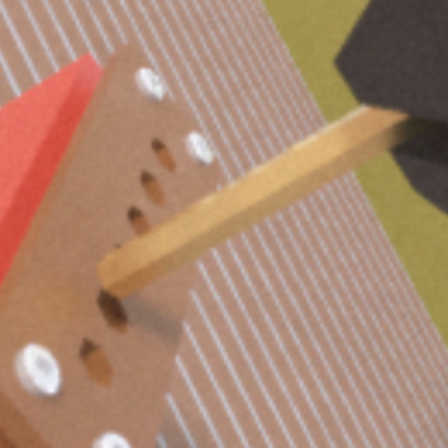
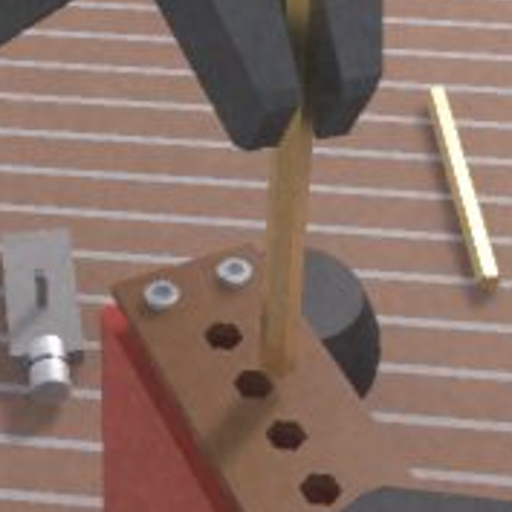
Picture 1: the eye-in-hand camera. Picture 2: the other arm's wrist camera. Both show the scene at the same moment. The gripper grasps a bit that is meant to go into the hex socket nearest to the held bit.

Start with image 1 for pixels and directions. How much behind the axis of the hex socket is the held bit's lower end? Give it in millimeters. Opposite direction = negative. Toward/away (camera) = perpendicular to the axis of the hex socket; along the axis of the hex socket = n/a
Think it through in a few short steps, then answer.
Image 1: tip at [111, 278], hex socket at [113, 311]
Image 2: tip at [276, 368], hex socket at [253, 384]
Let g be the gap along the axis, d the offset away from image 1's camera, and s the offset downward in image 1
s ≈ -3.1 mm
In image 1 it looks 1.5 mm out along the axis: 0.9 g + 0.44 d = 1.5
In image 2 it looks 2.4 mm out along the axis: 0.65 g - 0.75 d - 0.12 s = 2.4
Solving: g = 2.1 mm, d = -0.9 mm
So: -0.9

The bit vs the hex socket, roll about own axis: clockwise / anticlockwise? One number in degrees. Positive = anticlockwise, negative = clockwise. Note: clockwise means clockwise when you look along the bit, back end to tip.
-9

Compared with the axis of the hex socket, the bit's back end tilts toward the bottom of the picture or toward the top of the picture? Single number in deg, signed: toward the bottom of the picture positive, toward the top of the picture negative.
0

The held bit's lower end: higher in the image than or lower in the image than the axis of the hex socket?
Higher

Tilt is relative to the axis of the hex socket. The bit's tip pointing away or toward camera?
away

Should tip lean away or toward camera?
toward
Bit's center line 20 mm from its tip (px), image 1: [254, 197]
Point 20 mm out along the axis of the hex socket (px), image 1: [266, 223]
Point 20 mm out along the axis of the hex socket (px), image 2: [263, 282]
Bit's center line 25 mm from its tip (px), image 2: [286, 214]
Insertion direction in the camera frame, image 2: [0.03, 0.68, 0.73]
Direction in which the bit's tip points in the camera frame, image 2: [0.03, 0.80, 0.59]
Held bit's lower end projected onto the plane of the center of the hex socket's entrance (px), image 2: [275, 378]
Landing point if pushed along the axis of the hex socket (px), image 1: [95, 288]
